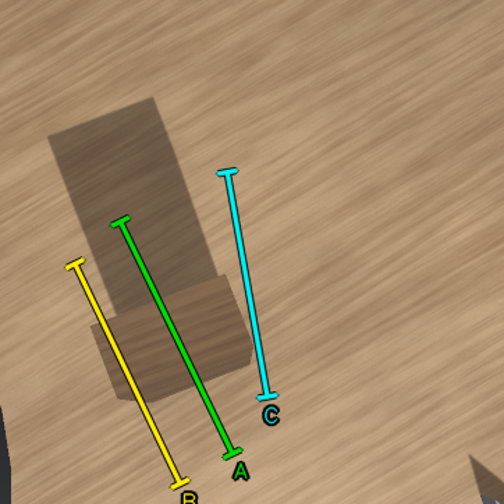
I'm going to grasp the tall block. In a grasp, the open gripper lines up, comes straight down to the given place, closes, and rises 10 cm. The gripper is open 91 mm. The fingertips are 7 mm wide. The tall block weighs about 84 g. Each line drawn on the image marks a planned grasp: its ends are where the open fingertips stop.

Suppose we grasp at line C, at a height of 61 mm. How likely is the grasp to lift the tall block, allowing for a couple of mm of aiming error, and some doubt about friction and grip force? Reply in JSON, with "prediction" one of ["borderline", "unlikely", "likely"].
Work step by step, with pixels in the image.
Open fingertips: [227, 172] and [267, 396]
Way in: clear.
The fingers overlap it by 45 mm from their tips.
They only catch its edge, so the first finger pushes it aside.
Answer: {"prediction": "unlikely"}
